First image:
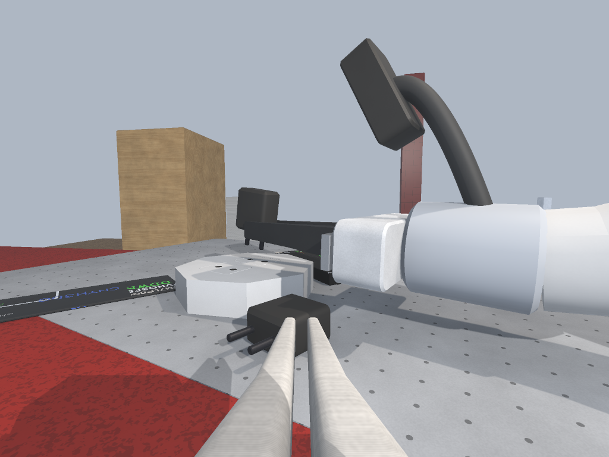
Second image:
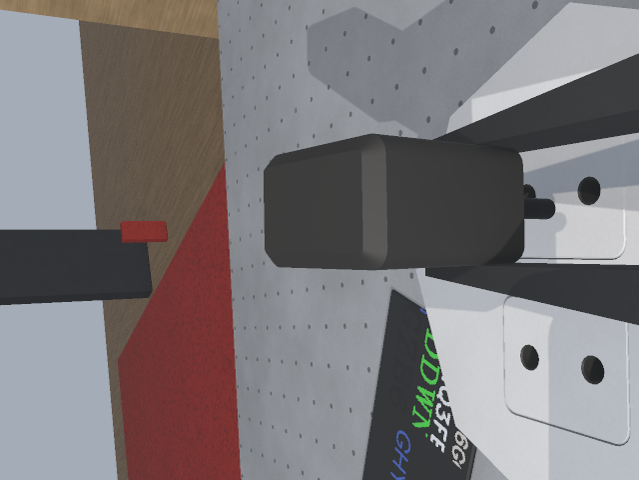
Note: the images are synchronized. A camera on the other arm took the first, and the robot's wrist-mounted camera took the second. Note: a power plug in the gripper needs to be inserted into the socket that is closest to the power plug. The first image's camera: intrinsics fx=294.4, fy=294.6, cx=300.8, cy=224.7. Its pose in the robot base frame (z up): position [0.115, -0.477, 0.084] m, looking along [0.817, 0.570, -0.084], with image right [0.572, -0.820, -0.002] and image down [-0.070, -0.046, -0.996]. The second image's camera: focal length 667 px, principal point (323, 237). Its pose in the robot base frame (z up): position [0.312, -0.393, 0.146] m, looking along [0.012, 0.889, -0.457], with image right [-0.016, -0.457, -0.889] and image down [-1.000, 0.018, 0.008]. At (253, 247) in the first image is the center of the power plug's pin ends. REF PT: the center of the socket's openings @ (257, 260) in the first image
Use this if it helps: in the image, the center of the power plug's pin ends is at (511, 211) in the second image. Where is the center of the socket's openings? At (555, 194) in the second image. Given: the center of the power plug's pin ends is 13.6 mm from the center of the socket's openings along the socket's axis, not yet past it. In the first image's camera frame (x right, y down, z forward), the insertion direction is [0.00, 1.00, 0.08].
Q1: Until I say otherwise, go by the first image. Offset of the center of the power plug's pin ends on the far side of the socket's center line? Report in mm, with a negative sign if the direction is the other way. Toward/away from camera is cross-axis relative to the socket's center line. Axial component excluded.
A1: -2.9
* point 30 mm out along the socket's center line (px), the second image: (453, 191)
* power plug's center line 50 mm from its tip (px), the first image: (258, 195)
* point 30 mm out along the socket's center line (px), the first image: (256, 229)
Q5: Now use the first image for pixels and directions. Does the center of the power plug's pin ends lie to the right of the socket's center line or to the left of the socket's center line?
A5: left
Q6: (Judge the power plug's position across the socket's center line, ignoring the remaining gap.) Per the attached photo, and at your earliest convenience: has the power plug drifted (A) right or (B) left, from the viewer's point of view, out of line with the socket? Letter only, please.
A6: B
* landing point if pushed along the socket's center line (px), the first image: (254, 261)
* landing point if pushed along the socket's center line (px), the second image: (556, 211)
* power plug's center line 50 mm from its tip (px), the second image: (332, 207)
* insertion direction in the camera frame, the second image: [0.89, -0.01, 0.46]
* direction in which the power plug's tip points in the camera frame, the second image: [0.81, -0.01, 0.58]
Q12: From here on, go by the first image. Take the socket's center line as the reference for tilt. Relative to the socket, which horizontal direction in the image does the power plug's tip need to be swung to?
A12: Right
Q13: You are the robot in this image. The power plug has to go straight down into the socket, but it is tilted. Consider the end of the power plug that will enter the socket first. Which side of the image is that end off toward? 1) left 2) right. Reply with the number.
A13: 1
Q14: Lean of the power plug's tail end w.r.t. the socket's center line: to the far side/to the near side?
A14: near side
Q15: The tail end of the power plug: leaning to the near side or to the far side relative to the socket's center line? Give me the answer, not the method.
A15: near side
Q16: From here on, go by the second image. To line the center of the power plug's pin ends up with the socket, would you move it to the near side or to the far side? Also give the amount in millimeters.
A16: far side, 0.3 mm
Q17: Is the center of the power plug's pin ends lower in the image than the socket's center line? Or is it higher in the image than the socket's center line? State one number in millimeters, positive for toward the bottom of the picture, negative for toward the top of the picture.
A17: +4.1
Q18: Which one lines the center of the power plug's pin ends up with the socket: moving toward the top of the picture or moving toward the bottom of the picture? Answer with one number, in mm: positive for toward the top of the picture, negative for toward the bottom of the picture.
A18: +4.1
